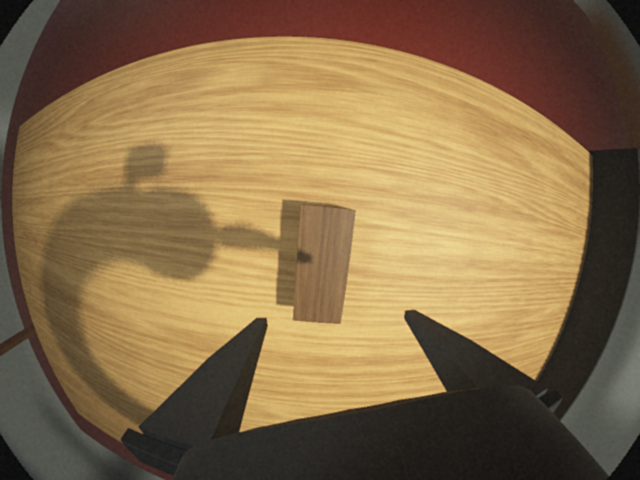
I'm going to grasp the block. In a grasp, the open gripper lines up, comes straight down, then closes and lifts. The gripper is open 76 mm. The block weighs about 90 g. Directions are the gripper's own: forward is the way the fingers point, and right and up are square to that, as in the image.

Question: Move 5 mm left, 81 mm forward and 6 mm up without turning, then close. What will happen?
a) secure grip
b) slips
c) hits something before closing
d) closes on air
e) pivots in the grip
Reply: d

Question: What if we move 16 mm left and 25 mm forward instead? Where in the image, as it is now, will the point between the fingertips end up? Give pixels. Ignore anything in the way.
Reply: [308, 301]

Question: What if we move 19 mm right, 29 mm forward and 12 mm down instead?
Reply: [361, 312]
